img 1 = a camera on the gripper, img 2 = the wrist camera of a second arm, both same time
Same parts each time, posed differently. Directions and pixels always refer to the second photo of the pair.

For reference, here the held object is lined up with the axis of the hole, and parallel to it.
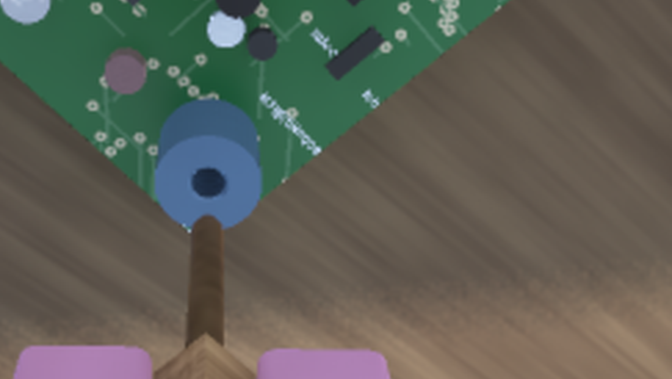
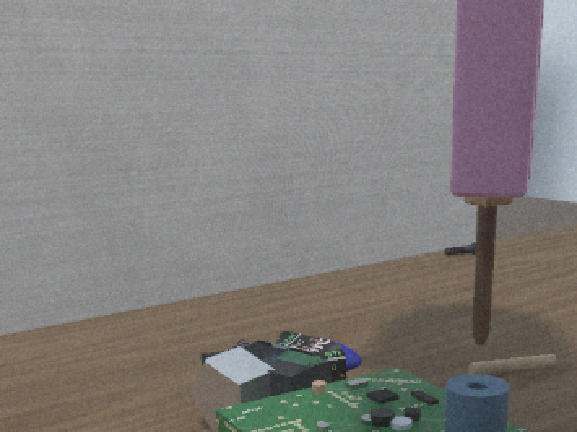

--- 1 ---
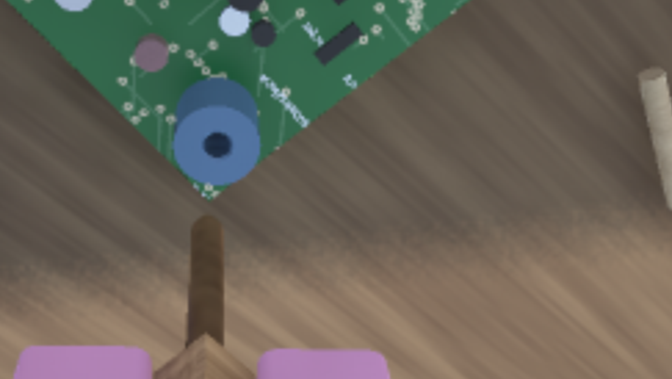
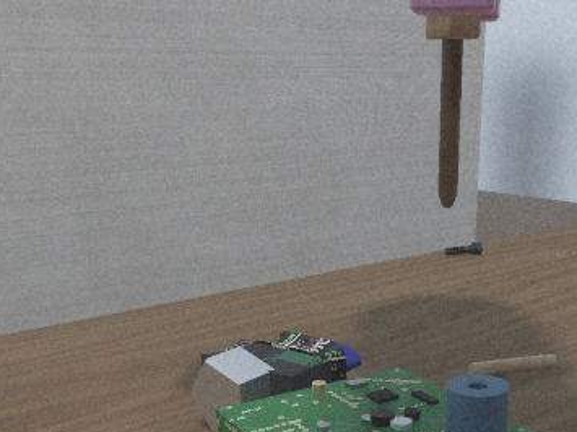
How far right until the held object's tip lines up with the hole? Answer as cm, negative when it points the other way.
+0.95
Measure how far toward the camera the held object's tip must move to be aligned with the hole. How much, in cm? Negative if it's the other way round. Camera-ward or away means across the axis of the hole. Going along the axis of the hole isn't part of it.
-0.12

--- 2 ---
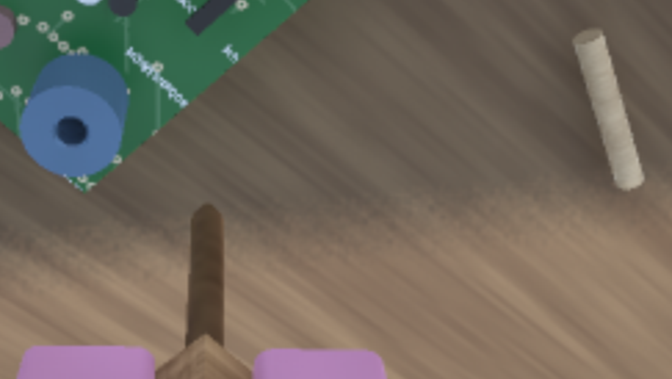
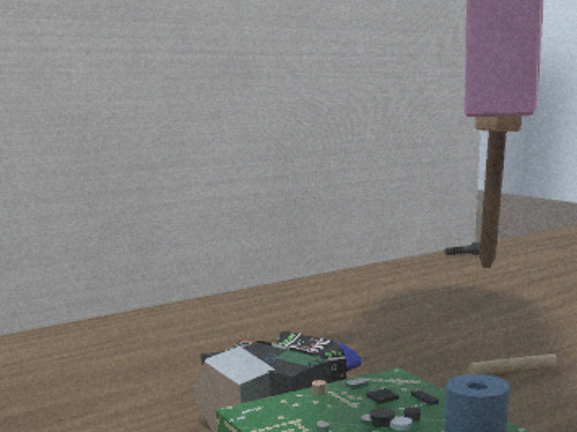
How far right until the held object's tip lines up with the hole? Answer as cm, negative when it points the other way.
-0.05
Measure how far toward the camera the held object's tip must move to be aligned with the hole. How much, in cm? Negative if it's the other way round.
+2.31

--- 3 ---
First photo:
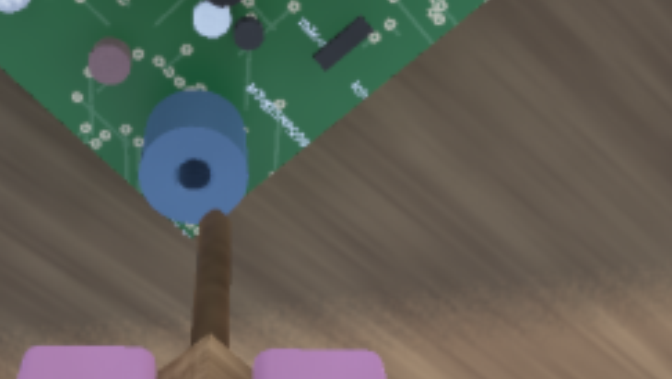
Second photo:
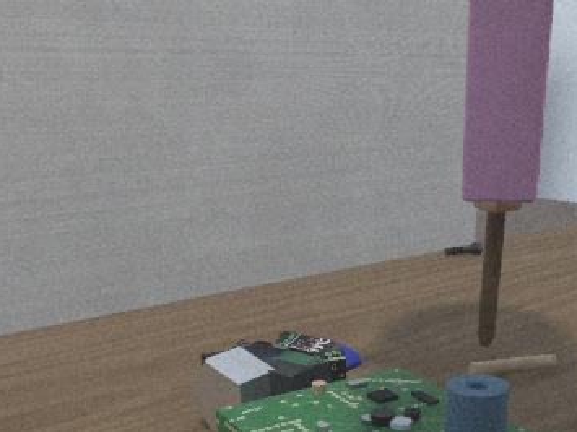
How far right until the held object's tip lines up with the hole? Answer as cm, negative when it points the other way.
-0.14
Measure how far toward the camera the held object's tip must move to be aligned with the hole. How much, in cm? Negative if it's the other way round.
+0.34

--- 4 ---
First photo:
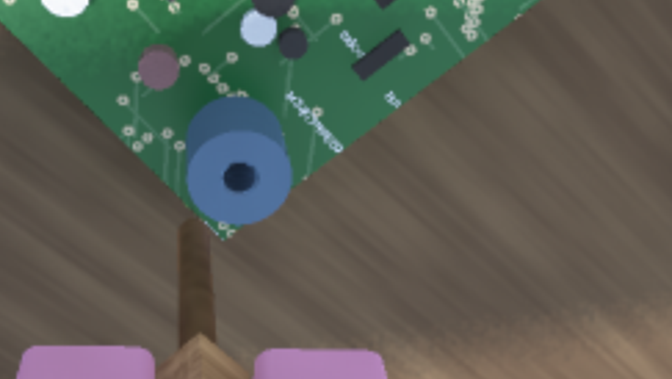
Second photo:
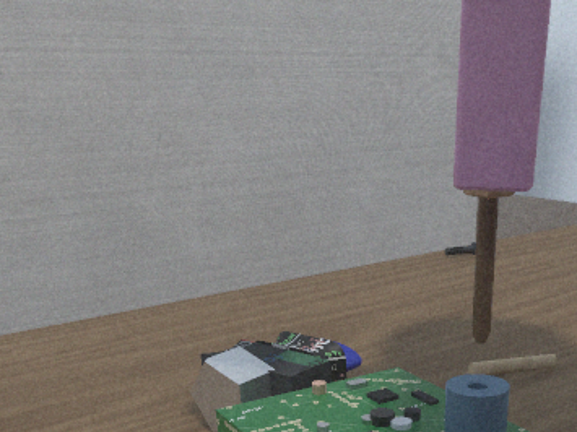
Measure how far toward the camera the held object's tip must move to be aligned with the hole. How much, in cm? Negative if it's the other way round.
-0.78

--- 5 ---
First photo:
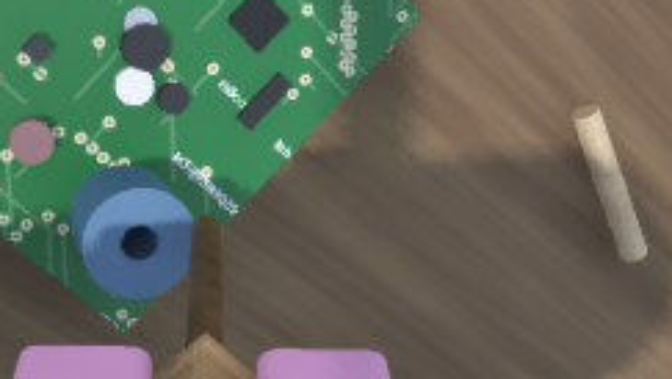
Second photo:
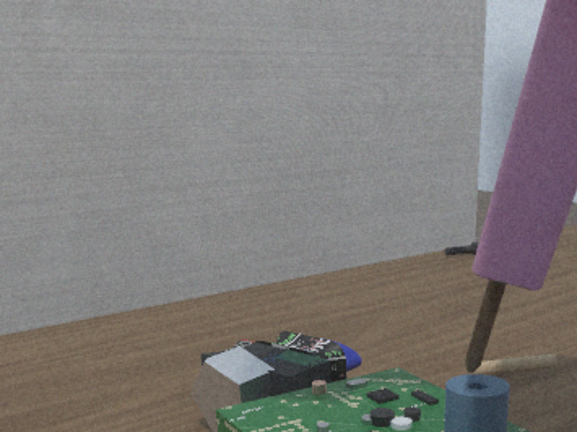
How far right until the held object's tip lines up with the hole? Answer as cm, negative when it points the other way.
+0.22
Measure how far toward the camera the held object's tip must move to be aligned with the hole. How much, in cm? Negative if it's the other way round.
+1.00
